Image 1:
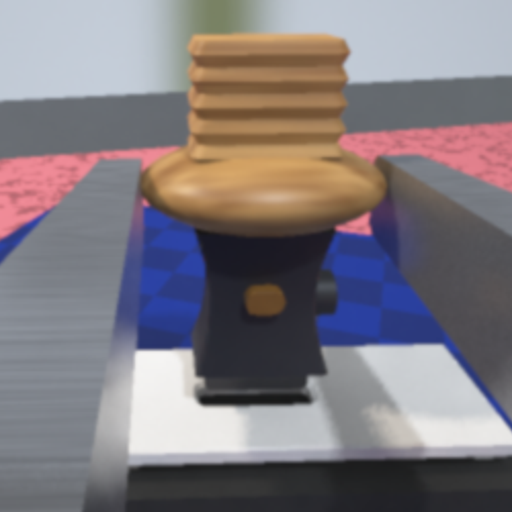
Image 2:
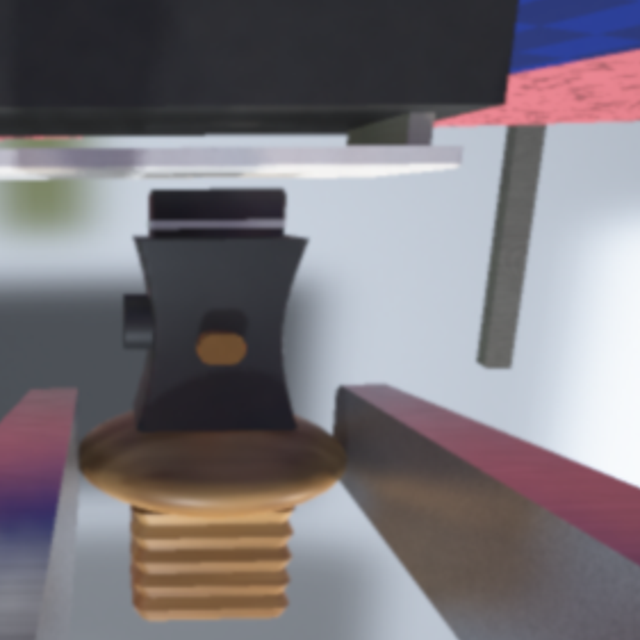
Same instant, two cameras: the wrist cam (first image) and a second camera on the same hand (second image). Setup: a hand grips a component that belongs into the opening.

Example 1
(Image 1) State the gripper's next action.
It's lined up and straight, so push it straight in.

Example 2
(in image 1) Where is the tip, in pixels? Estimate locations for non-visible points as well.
[255, 383]

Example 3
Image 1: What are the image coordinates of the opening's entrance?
[254, 392]

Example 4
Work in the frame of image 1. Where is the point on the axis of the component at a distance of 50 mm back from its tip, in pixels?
[262, 114]

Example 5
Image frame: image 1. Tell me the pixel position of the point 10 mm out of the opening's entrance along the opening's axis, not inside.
[256, 344]

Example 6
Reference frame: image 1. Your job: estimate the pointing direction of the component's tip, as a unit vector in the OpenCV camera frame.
[0.01, 0.97, 0.25]

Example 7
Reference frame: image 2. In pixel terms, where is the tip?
[216, 188]

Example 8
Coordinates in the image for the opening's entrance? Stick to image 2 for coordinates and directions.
[217, 174]

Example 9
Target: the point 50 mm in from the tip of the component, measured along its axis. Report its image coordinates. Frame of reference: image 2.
[207, 523]

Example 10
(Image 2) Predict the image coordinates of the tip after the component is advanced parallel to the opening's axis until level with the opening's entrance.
[217, 174]

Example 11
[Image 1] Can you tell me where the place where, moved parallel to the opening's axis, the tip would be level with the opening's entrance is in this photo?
[254, 392]
